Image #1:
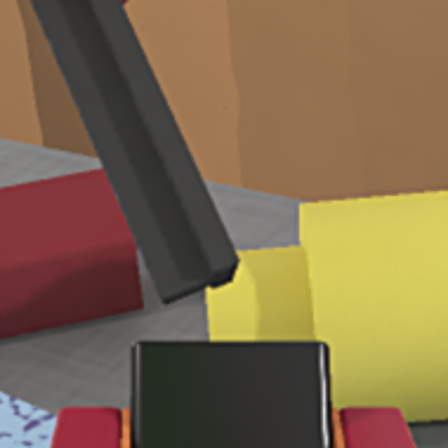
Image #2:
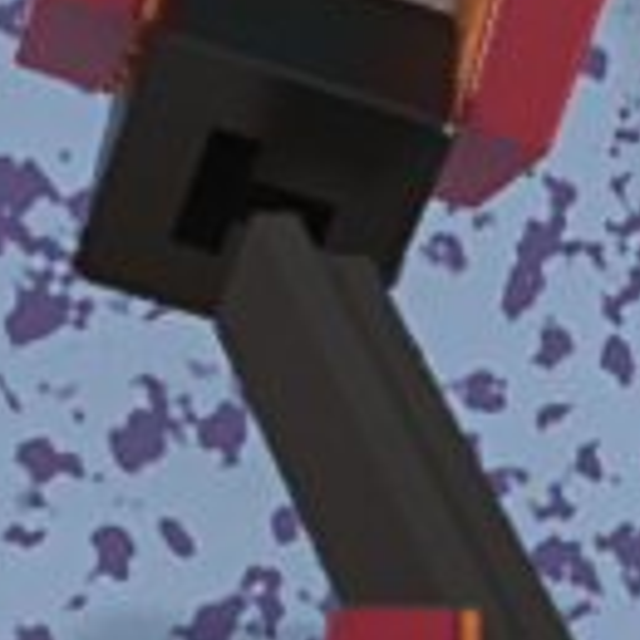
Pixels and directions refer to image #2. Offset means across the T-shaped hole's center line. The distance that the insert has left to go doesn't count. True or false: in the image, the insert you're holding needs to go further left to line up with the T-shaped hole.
True
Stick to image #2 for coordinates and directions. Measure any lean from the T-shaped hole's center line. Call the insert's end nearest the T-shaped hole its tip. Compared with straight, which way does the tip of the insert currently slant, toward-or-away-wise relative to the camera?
Toward the camera
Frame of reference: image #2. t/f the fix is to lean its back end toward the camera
true
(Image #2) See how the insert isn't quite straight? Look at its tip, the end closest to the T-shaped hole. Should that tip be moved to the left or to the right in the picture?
Right
